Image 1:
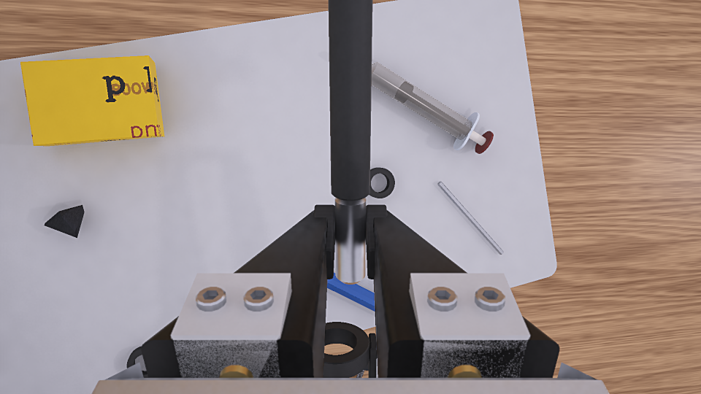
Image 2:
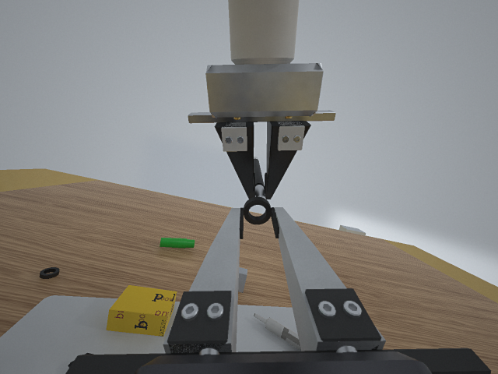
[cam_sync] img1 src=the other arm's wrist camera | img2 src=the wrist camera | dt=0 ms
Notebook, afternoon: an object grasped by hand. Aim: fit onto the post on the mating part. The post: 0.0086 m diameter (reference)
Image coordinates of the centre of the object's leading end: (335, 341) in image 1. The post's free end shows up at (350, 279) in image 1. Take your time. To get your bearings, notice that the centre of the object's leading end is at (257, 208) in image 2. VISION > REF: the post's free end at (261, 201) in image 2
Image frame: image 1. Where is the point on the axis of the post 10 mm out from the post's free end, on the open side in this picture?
(350, 308)
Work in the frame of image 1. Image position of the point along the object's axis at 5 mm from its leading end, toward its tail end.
(336, 354)
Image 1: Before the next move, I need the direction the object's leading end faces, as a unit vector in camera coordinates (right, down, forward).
[0.00, -0.93, -0.37]
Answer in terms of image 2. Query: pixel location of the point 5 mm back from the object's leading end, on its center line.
(257, 212)
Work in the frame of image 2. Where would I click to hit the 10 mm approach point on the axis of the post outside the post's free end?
(262, 206)
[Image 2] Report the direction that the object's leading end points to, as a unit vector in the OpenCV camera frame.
[-0.01, -0.39, 0.92]
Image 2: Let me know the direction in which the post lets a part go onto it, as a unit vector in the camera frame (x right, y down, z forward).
[-0.01, -0.39, 0.92]
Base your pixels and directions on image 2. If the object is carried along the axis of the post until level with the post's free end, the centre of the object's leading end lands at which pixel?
(255, 197)
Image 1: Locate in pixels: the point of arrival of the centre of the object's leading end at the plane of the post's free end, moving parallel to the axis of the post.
(335, 285)
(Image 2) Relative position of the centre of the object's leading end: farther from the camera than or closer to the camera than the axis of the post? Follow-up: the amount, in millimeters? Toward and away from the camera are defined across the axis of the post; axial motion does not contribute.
3.8 mm closer
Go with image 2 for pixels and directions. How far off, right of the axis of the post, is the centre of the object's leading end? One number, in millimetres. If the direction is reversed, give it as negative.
-3.9
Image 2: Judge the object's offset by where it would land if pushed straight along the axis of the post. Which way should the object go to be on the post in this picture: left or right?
right
